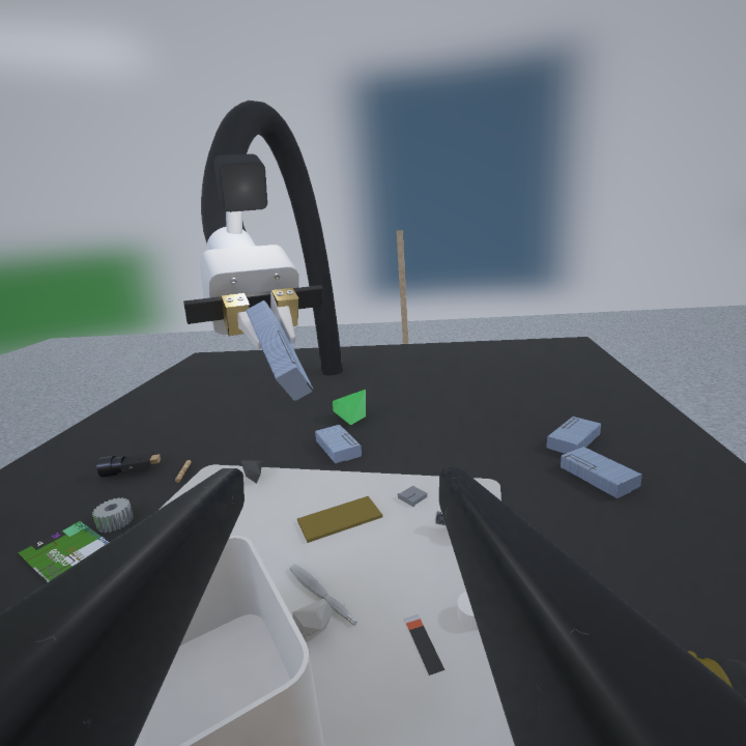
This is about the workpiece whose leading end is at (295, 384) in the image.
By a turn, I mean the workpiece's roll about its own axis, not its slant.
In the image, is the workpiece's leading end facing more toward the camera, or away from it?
toward
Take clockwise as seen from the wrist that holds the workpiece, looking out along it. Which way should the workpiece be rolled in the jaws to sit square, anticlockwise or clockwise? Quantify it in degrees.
anticlockwise, 27 degrees
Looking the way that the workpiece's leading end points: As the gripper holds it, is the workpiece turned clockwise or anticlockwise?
clockwise
